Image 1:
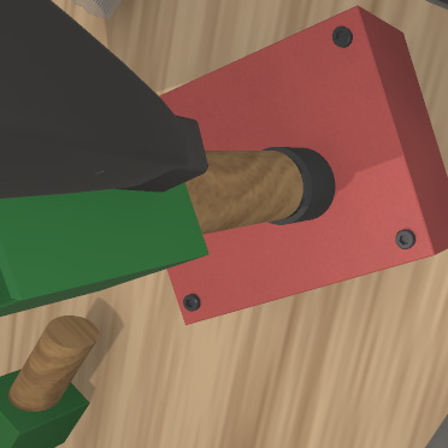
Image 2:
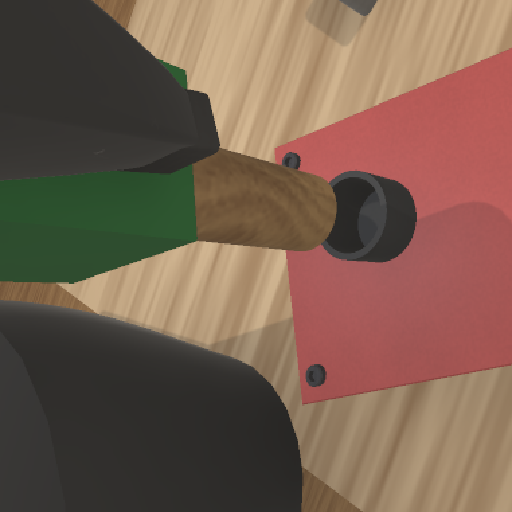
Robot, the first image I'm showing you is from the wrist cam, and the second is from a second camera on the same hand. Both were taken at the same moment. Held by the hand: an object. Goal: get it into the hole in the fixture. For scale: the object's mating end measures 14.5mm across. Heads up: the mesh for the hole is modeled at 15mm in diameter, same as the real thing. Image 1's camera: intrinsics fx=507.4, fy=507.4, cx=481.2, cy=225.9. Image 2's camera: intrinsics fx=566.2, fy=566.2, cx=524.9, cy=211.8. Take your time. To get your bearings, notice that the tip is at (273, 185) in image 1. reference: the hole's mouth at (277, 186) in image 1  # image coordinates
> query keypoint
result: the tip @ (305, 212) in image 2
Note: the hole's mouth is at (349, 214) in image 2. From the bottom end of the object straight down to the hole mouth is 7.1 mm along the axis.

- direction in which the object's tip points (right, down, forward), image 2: [0.37, 0.14, 0.92]
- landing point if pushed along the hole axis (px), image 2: (332, 217)
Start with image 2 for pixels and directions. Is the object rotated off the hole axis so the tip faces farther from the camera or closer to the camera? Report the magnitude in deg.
2 degrees farther
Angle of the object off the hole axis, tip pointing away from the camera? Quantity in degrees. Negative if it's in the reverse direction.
2
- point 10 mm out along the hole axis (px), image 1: (246, 188)
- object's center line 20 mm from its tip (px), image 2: (210, 194)
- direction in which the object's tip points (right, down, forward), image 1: [0.29, -0.14, 0.95]
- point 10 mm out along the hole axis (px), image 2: (311, 208)
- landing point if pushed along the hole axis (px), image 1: (294, 183)
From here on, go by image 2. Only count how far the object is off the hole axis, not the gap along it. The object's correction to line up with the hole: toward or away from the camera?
Toward
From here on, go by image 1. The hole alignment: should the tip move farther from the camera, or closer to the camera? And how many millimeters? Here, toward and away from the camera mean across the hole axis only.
4.3 mm farther
